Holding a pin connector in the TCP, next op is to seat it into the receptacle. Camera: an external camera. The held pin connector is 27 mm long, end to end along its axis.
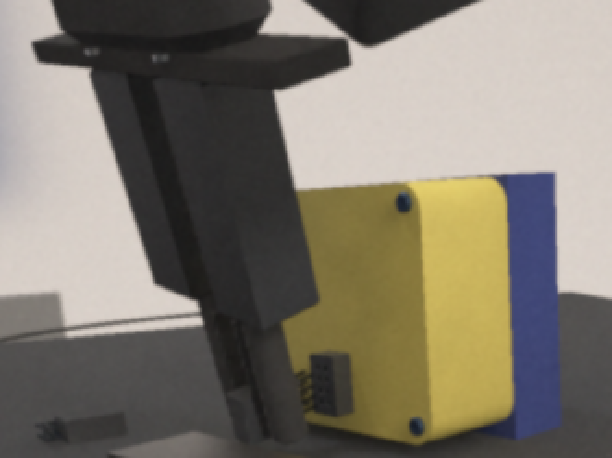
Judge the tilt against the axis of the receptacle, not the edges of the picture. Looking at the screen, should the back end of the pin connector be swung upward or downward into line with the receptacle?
upward
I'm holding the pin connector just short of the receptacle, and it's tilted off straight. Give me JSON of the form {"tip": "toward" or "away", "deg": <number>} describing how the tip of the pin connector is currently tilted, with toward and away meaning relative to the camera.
{"tip": "toward", "deg": 3.2}
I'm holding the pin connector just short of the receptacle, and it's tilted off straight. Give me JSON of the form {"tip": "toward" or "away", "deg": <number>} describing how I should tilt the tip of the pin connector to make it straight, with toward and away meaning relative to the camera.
{"tip": "away", "deg": 3.2}
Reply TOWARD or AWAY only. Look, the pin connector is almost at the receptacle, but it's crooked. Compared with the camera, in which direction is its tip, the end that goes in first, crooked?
TOWARD
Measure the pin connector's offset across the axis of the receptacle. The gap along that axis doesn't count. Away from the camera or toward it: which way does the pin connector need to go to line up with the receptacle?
toward
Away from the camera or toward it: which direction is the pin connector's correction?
Toward the camera.
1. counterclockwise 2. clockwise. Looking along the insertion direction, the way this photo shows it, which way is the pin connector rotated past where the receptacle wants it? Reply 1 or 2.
2
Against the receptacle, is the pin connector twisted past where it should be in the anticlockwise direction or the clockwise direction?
clockwise
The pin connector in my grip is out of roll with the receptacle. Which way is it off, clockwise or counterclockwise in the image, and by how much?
Clockwise, by 10.1°.
